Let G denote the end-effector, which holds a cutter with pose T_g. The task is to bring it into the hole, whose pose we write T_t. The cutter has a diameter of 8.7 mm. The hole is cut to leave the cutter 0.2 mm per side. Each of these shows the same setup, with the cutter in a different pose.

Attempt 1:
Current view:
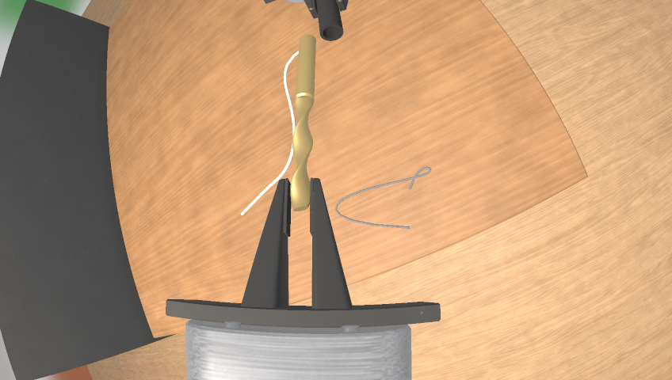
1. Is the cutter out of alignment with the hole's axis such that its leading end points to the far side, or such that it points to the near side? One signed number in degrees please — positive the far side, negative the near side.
+1

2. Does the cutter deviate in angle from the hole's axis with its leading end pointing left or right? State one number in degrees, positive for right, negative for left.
+5

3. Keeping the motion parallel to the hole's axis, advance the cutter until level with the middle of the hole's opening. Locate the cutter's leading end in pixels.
(307, 38)

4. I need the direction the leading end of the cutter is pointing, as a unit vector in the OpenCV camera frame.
[-0.02, -0.94, 0.33]

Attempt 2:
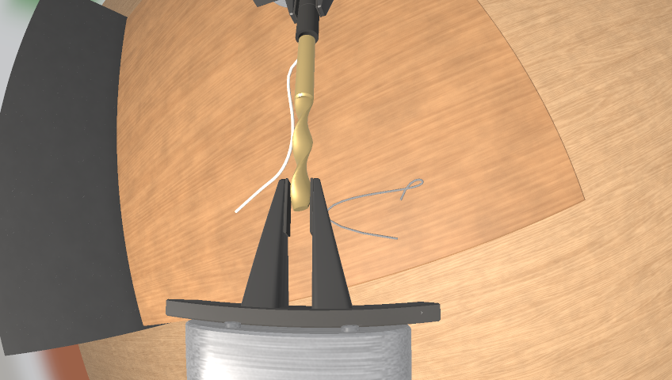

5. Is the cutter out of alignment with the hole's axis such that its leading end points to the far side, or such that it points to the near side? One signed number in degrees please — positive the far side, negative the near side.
0

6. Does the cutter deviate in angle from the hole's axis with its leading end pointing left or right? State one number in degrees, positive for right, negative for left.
0

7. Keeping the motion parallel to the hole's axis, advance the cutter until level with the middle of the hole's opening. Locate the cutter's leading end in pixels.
(307, 38)

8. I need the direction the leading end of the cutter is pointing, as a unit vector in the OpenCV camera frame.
[-0.02, -0.94, 0.34]

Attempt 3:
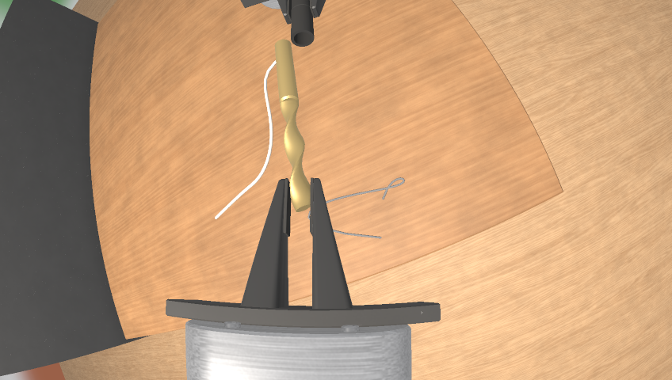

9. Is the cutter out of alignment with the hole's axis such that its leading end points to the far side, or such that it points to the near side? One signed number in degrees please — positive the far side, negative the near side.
+1

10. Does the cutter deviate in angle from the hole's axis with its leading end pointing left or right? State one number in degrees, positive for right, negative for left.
-5

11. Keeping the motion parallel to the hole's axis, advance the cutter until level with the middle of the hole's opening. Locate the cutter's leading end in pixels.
(282, 42)

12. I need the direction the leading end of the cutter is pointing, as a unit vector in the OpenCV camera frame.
[-0.17, -0.92, 0.35]

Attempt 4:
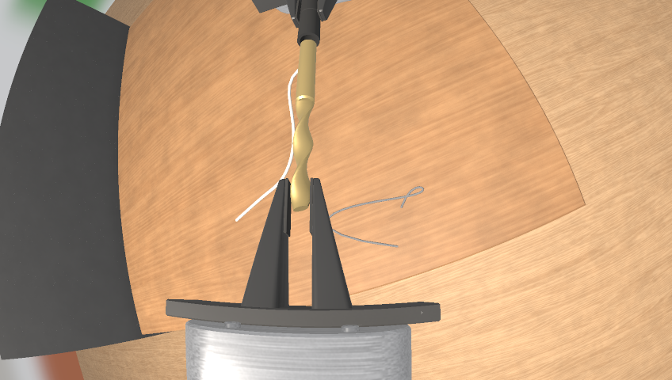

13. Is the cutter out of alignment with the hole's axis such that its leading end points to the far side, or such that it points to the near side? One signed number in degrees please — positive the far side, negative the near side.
0

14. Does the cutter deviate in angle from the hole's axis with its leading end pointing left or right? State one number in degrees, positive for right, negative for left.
0

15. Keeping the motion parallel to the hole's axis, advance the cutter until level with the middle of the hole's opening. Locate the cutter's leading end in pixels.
(308, 41)

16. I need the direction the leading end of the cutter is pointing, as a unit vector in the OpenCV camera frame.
[-0.01, -0.93, 0.38]
